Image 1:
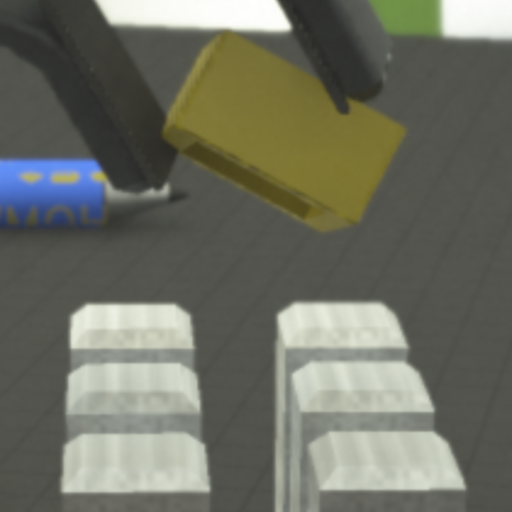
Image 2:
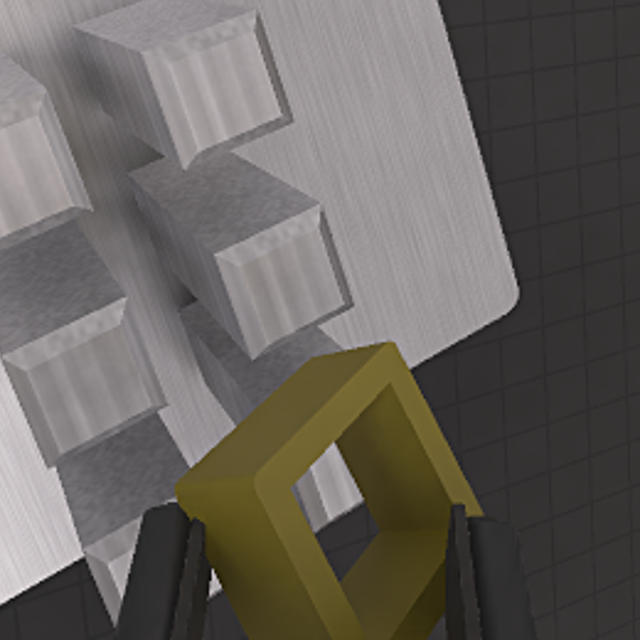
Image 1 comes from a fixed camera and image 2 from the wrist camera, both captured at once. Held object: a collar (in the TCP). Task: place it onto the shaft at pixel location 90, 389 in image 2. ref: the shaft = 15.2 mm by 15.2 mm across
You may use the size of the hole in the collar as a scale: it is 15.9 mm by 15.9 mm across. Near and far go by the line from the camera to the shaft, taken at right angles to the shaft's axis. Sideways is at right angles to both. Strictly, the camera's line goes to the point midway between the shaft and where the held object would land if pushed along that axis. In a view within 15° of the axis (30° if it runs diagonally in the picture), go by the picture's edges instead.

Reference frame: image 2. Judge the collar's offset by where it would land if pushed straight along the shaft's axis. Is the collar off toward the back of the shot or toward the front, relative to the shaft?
Toward the back
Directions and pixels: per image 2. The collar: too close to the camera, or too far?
Too far
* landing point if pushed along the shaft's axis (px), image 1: [249, 401]
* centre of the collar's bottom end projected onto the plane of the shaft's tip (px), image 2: [220, 405]
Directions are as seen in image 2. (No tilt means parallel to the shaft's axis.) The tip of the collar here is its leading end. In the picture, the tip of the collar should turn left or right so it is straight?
right
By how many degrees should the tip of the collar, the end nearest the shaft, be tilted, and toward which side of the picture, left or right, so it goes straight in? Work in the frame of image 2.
31° to the right
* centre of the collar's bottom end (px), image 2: [299, 514]
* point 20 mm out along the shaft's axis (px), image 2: [129, 474]
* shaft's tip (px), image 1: [133, 377]
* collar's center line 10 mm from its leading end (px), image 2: [371, 510]
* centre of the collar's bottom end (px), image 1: [251, 181]
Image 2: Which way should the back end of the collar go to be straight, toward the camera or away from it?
Away from the camera, by 14°.
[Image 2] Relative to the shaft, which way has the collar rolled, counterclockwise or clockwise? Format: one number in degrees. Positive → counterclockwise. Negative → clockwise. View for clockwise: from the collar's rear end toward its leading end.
1
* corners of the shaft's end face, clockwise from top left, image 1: [85, 363], [180, 363], [182, 391], [84, 391]
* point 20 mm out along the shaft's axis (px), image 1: [132, 208]
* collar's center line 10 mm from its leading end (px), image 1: [294, 101]
